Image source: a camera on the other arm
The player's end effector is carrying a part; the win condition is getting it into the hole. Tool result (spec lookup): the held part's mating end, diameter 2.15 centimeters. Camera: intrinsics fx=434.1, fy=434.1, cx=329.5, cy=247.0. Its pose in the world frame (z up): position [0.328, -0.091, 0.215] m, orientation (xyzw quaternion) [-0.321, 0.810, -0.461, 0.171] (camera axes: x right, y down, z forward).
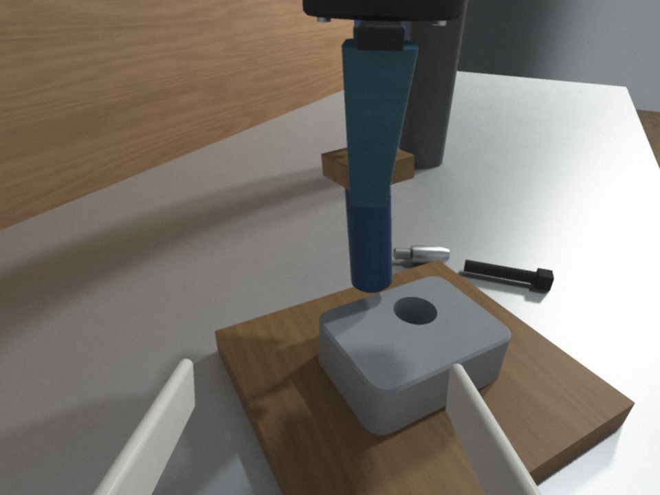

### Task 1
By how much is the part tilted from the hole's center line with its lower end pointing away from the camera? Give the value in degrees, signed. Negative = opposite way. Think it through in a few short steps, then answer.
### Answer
If it were straight, the part would be seen about 54° from end-on
It's seen about 55° from end-on
Its top leans 55 - 54 = 1° away from the camera, so its lower end points toward the camera
Final answer: -1
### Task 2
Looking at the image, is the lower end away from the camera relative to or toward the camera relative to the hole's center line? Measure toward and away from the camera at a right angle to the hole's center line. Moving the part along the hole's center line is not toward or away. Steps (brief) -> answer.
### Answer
Lower end at [371, 283], hole at [415, 310]
Gap along the axis ≈ 6.7 mm
Pushed straight in, it lands at [370, 293]
Its miss has a component of 10.7 px away from the camera
Scale that way ≈ 1.17 px/mm
Offset = 10.7 / 1.17 = 9.1 mm
Final answer: Away
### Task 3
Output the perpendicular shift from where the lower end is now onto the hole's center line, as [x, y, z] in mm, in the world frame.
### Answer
[-25.0, -4.6, 0.0]
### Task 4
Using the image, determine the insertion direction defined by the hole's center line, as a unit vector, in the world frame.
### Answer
[0.00, 0.00, -1.00]
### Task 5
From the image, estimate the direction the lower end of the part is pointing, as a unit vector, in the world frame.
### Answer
[-0.09, -0.05, -0.99]
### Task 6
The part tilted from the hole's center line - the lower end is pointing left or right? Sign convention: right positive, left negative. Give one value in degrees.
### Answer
6
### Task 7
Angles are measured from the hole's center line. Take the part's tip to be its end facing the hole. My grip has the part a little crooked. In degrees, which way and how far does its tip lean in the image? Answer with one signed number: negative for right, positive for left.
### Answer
-6°
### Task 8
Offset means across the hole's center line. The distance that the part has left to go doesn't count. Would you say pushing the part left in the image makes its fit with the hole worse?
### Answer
Yes
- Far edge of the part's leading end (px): [373, 274]
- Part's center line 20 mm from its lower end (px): [370, 250]
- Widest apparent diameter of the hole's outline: 44 px
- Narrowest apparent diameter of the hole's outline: 27 px
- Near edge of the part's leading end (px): [369, 293]
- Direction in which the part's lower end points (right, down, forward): [0.08, 0.87, 0.49]
